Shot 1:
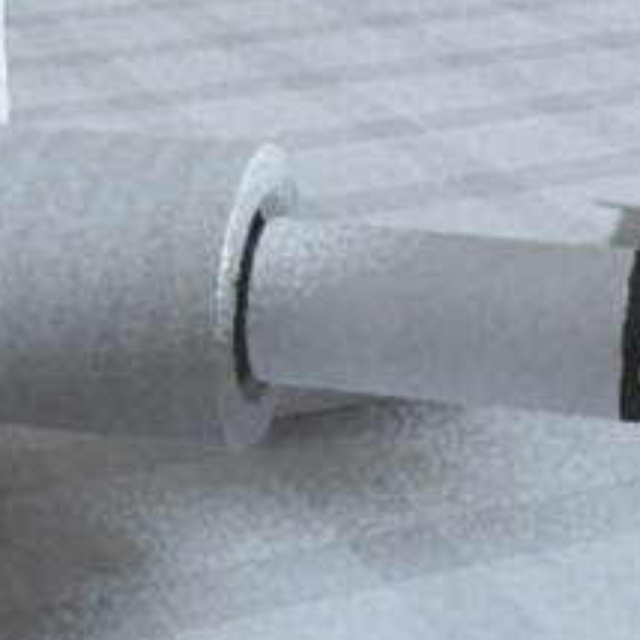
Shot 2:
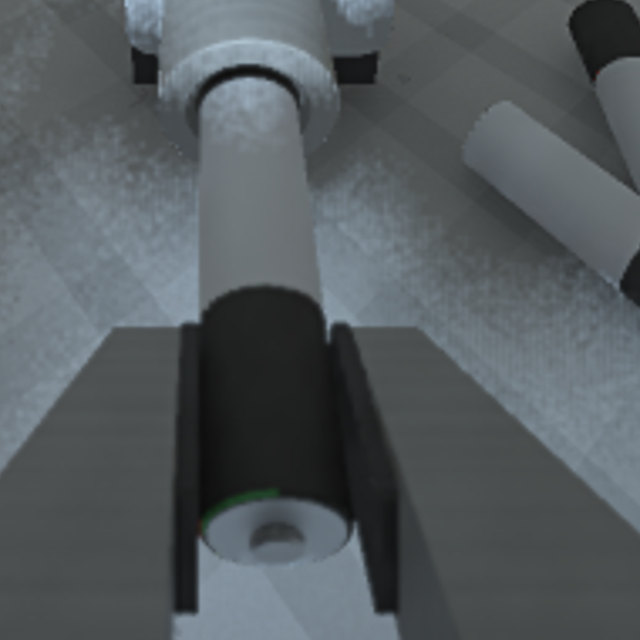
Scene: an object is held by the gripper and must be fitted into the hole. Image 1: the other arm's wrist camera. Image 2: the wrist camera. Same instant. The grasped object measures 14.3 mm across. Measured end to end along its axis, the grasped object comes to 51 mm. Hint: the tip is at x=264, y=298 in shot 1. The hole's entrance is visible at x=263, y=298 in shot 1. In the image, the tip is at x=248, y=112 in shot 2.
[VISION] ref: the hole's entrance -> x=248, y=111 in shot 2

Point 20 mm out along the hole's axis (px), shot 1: x=494, y=321
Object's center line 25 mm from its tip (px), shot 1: x=556, y=328
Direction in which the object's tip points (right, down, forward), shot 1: [-0.95, -0.08, 0.30]
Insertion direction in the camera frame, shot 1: [-0.95, -0.08, 0.30]
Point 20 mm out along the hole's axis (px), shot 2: x=256, y=234
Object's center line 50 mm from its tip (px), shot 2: x=276, y=535
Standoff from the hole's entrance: 0.1 mm
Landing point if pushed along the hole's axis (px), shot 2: x=248, y=111
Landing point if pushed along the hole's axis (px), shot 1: x=263, y=298
